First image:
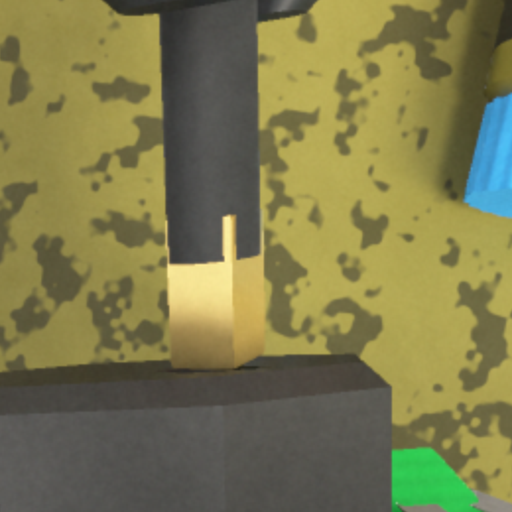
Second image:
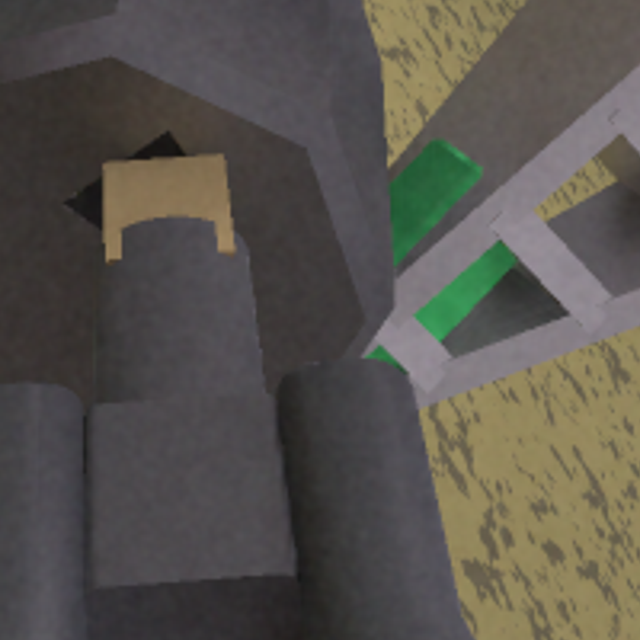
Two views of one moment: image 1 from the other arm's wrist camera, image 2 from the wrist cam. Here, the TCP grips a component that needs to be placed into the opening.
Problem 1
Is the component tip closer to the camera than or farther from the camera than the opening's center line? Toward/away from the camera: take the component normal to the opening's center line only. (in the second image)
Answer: closer

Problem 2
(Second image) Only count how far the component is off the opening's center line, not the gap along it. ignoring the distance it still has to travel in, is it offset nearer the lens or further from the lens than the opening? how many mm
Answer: nearer the lens, 1.3 mm

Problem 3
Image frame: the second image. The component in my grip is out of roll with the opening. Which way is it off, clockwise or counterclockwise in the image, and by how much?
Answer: Clockwise, by 37°.

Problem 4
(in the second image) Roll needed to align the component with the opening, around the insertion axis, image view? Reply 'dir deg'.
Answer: ccw 37

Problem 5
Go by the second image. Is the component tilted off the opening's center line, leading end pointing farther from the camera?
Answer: yes

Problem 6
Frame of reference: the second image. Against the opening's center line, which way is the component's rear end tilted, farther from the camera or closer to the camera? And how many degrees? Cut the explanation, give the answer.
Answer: 2 degrees closer

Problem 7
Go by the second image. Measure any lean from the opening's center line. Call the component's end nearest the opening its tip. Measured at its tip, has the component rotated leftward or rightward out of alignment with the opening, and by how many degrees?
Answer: Leftward, 5°
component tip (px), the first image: (217,361)
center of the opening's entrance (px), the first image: (208,368)
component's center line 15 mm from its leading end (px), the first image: (211,147)
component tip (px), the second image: (165,189)
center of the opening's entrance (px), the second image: (144,199)
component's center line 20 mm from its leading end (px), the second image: (179,397)
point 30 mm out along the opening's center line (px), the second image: (106,551)
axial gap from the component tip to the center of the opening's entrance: 0.6 mm
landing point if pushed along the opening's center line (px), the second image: (166,184)
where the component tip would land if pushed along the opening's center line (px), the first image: (217,369)
